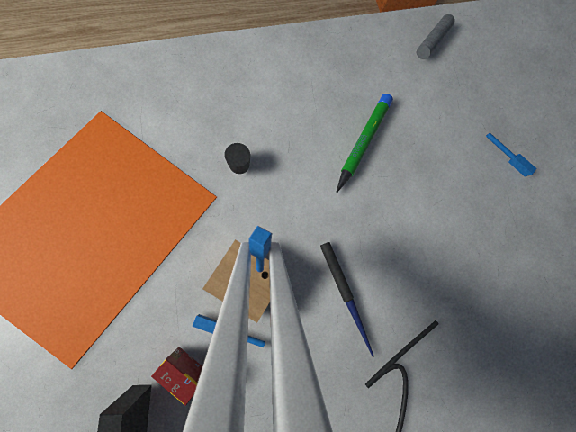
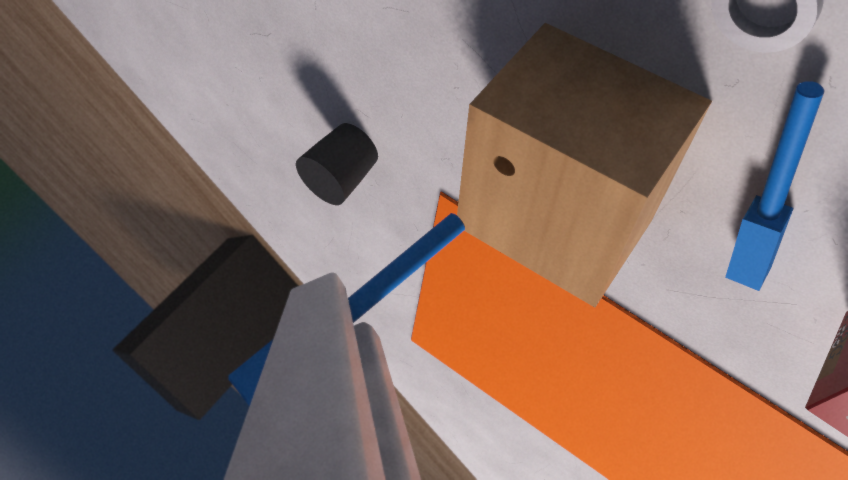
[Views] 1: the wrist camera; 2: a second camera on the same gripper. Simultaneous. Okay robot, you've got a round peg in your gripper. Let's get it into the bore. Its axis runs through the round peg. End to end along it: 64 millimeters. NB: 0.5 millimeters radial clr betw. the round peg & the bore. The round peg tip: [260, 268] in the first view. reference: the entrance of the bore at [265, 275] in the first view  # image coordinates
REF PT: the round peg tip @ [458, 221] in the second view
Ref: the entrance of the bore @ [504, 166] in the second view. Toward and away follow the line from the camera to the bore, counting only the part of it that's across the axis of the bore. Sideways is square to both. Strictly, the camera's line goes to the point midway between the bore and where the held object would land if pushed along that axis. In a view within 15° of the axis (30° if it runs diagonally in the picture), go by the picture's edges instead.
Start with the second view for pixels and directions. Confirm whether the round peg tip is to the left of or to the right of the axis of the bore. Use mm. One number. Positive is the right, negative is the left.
0.0

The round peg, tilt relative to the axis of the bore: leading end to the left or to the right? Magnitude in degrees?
Right, 10°

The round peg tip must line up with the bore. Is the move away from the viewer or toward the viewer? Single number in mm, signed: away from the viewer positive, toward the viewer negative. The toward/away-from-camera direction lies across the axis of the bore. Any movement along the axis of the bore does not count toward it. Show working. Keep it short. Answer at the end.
Leading end at [458, 221], bore at [504, 166]
Gap along the axis ≈ 16.7 mm
Pushed straight in, it lands at [494, 177]
Its miss has a component of 14.4 px away from the viewer
Scale that way ≈ 2.32 px/mm
Offset = 14.4 / 2.32 = 6.2 mm
Answer: -6.2

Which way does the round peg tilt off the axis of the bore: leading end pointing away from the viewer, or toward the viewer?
Toward
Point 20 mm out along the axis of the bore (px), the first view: [265, 275]
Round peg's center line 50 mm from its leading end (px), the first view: [260, 245]
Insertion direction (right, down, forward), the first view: [-0.11, 0.18, 0.98]
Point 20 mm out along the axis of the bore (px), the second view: [459, 220]
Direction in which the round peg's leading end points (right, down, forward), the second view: [0.74, -0.62, 0.26]
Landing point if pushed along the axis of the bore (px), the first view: [260, 269]

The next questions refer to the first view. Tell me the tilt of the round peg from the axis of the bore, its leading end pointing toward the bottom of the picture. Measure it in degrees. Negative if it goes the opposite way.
15

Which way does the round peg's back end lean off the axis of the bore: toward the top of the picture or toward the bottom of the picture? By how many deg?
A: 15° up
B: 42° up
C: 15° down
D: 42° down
A
